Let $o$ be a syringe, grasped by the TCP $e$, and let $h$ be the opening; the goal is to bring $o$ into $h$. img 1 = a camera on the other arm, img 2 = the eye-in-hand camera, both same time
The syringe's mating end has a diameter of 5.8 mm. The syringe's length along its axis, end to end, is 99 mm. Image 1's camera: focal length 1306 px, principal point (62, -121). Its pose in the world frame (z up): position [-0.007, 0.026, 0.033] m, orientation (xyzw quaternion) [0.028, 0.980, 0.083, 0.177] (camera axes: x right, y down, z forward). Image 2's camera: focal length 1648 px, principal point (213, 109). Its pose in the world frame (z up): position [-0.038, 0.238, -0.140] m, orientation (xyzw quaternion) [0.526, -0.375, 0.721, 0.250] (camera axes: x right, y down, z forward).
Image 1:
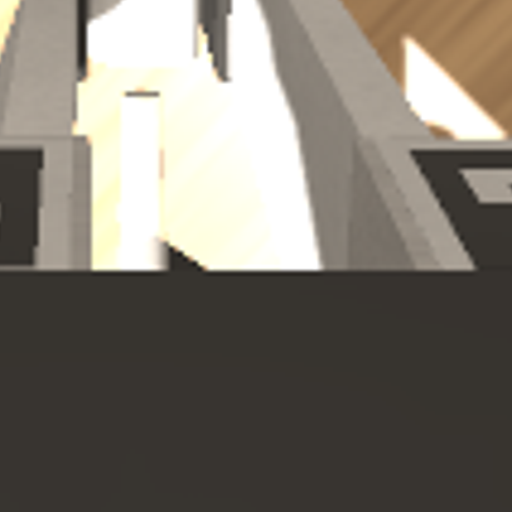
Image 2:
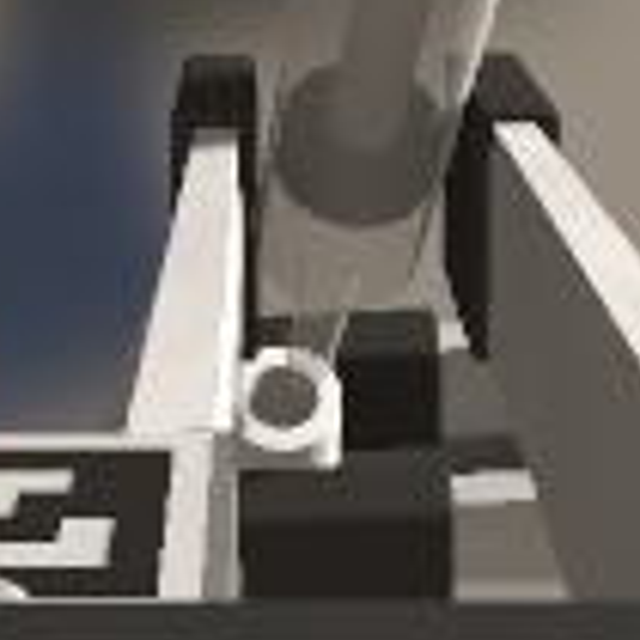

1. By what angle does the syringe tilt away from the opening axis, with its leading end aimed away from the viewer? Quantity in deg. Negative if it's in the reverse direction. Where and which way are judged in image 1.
+5
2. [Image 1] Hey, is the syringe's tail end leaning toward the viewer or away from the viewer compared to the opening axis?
toward
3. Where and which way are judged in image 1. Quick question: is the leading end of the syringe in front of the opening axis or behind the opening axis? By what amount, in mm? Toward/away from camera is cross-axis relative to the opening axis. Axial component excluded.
in front, 3 mm
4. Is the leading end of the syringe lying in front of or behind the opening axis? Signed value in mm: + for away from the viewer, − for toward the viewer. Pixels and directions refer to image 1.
-3
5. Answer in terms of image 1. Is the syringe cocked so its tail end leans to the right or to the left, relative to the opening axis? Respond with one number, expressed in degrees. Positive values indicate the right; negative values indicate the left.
+1
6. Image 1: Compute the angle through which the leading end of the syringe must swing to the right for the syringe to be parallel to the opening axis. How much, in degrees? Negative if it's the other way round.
+1
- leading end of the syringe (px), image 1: (141, 94)
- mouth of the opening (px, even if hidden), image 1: (144, 53)
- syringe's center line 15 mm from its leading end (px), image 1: (142, 218)
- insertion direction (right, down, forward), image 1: [0.00, -0.99, -0.13]
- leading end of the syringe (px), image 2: (305, 373)
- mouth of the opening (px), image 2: (282, 397)
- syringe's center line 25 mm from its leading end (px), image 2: (337, 237)
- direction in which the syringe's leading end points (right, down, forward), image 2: [-0.08, 0.65, 0.75]
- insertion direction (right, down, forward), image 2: [0.01, 0.66, 0.75]
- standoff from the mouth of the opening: 4 mm
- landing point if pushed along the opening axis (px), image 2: (304, 394)
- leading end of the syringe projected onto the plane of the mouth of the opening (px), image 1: (142, 58)
